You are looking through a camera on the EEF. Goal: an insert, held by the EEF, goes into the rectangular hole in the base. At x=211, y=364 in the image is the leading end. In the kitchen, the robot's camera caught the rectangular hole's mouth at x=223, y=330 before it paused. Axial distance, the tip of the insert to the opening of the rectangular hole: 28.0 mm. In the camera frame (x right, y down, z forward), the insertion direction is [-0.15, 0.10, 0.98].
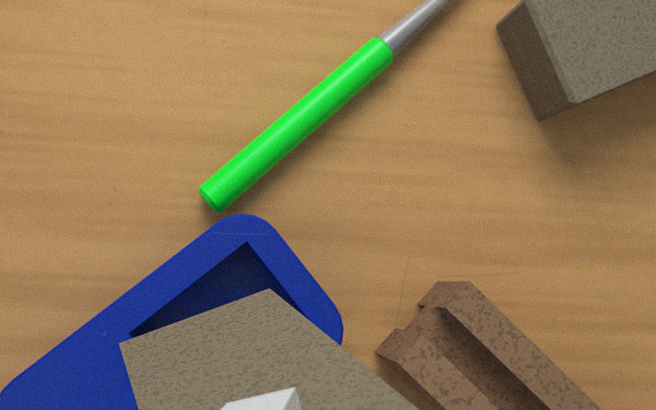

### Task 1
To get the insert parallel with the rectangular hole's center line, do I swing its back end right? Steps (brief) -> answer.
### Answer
Leading end at x=211, y=364
10 mm back along its center line: x=222, y=381
If it were straight, that would be at x=211, y=370
The difference has a component of 11.2 px right
At about 5.34 px/mm, that's 11.2 / 5.34 = 2.1 mm
Its back end leans asin(2.1 / 10) = 12° that way, so its leading end points left
So: No
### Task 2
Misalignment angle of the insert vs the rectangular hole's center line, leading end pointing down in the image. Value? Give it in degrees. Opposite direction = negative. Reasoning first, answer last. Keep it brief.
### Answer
Leading end at x=211, y=364
10 mm back along its center line: x=222, y=381
If it were straight, that would be at x=211, y=370
The difference has a component of 11.5 px down in the image
At about 5.37 px/mm, that's 11.5 / 5.37 = 2.1 mm
Its back end leans asin(2.1 / 10) = 12° that way, so its leading end points up in the image
So: -12
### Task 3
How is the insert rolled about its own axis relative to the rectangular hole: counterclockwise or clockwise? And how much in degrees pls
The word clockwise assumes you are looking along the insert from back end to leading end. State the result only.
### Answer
Clockwise, 20°
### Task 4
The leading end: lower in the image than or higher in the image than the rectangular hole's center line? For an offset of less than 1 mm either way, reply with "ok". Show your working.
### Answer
Leading end at x=211, y=364, rectangular hole at x=223, y=330
Gap along the axis ≈ 28.0 mm
Pushed straight in, it lands at x=212, y=351
Its miss has a component of 21.0 px down in the image
Scale that way ≈ 4.22 px/mm
Offset = 21.0 / 4.22 = 5.0 mm
So: Lower
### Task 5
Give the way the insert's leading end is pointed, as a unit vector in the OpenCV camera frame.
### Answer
[-0.35, -0.12, 0.93]
